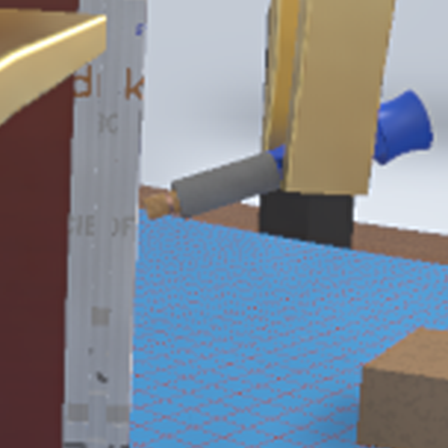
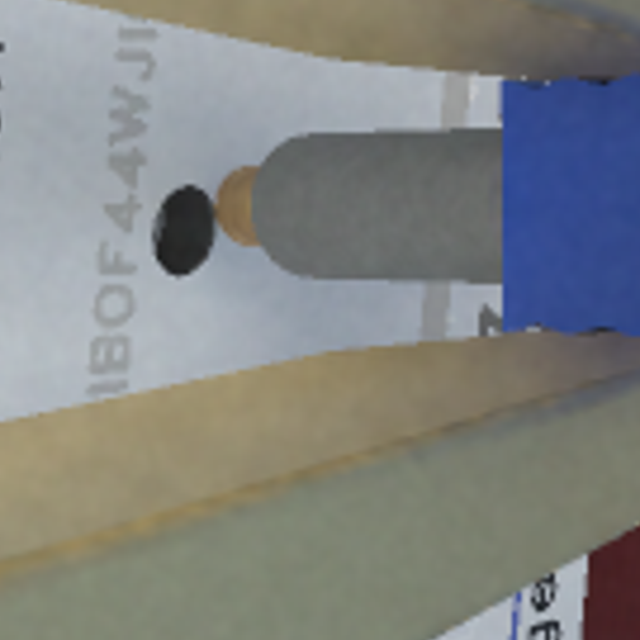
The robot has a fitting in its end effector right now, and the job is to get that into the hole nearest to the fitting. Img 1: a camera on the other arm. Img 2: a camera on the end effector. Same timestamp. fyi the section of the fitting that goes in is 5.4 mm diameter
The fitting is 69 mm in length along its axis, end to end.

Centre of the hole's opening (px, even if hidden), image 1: x=131, y=203
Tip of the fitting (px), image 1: x=146, y=210
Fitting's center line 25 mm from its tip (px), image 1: x=248, y=177
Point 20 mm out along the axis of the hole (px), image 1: x=219, y=206
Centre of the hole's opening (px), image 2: x=185, y=231
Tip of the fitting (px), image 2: x=248, y=206
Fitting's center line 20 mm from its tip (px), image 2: x=433, y=206
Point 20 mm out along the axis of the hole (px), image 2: x=438, y=273
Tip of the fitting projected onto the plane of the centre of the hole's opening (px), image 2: x=206, y=199
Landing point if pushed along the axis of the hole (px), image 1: x=130, y=209
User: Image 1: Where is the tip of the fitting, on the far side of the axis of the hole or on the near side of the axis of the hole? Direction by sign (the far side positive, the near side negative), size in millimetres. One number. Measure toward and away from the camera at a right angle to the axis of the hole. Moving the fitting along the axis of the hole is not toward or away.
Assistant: 2.4
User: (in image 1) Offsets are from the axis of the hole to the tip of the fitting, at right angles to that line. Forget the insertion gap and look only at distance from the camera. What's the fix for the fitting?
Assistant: Move it toward the camera.
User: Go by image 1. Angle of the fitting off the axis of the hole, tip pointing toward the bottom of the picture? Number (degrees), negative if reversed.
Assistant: 19.4
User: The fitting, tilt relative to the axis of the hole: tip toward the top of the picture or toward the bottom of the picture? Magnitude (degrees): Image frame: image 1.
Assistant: 19.4 degrees down
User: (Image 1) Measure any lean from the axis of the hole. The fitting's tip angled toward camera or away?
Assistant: toward
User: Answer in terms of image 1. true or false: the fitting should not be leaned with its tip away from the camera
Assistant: false
